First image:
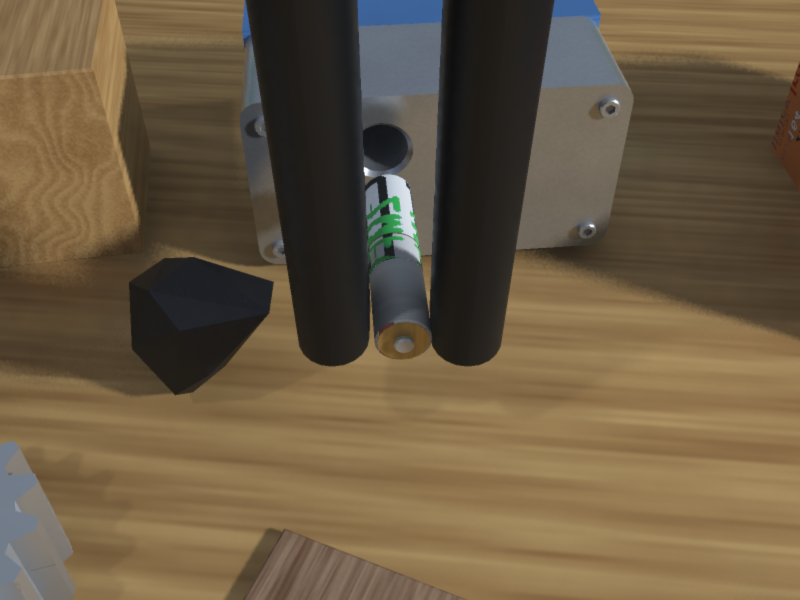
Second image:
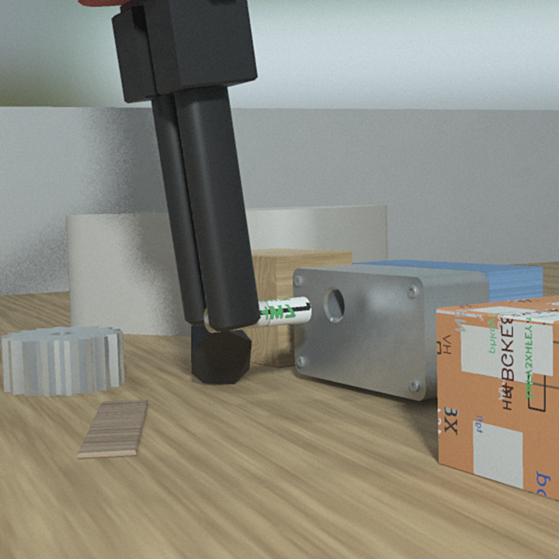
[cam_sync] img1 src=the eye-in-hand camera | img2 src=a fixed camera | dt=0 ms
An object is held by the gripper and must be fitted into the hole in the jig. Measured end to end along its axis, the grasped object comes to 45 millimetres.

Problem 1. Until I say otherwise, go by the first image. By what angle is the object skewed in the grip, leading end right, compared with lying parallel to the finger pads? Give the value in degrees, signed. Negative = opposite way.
-5
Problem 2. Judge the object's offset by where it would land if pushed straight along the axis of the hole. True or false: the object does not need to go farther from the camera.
True
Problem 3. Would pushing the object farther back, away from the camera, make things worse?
Yes
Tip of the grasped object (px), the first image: (386, 193)
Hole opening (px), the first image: (380, 151)
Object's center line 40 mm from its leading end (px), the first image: (401, 325)
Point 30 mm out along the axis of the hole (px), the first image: (391, 235)
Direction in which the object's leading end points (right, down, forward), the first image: [-0.08, -0.69, 0.72]
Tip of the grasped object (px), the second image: (304, 309)
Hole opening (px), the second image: (334, 304)
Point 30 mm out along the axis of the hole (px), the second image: (272, 310)
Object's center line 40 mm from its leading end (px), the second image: (218, 318)
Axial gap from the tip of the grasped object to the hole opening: 15 mm
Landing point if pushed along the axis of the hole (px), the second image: (334, 306)
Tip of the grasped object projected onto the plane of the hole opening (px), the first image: (381, 154)
